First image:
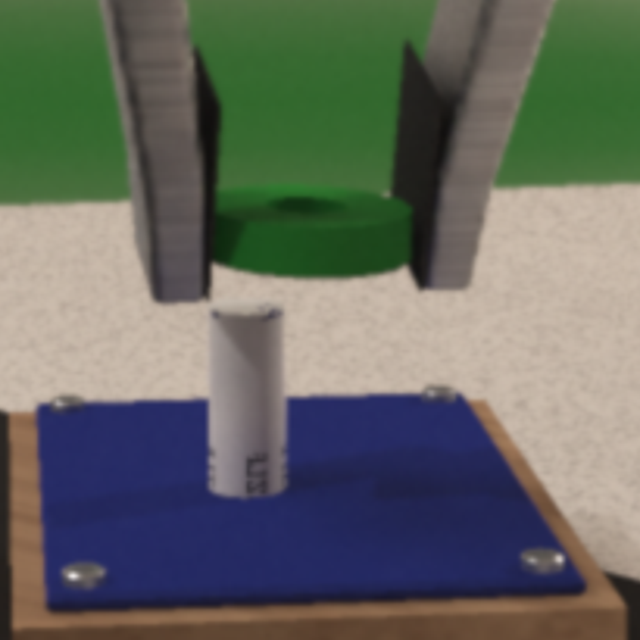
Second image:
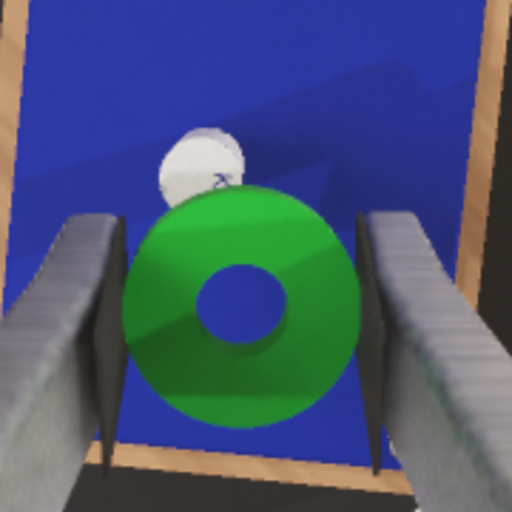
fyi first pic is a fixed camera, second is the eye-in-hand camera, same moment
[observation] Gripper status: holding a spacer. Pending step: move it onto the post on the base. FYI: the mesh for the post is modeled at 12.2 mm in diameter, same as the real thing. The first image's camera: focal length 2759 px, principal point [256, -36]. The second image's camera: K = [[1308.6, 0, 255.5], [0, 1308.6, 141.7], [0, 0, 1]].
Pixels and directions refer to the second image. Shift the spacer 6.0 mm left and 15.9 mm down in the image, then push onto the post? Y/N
No. That move goes the wrong way. Swing the spacer's back end 2.1° left, pivoting on its leading end. Move the spacer 6.0 mm left and 15.9 mm up in the image. Then slide it straight on.
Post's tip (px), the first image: [246, 305]
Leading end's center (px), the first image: [304, 255]
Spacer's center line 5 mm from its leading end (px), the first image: [305, 223]
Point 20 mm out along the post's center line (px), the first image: [245, 180]
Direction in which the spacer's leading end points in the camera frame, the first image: [-0.04, 0.99, 0.11]
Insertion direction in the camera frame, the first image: [0.00, 0.99, 0.10]
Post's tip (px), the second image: [200, 178]
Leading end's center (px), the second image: [240, 298]
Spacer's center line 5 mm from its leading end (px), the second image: [241, 306]
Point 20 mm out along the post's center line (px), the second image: [194, 192]
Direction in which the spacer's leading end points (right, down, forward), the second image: [-0.04, -0.08, 1.00]
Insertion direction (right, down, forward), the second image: [0.00, -0.06, 1.00]
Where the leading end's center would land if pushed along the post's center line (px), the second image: [241, 285]
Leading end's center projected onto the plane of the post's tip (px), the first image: [304, 326]

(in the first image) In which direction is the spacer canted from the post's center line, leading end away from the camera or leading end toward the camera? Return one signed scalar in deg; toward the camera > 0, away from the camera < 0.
-0.6

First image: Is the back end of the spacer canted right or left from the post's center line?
Right
